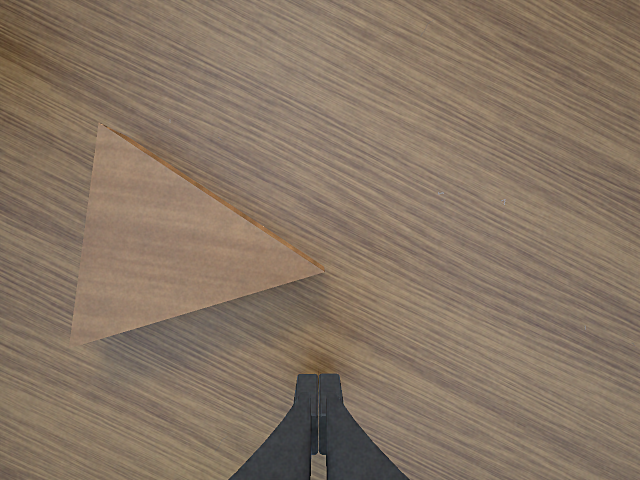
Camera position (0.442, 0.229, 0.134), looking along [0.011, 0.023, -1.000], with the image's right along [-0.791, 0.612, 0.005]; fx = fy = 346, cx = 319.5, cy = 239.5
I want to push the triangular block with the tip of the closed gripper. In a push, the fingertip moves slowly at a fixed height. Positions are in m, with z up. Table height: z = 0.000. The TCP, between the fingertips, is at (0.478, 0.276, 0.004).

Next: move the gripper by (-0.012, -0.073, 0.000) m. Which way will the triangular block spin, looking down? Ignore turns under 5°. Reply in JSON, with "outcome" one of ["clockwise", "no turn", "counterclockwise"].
{"outcome": "counterclockwise"}

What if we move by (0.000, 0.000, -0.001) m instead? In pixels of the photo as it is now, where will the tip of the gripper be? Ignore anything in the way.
(318, 387)
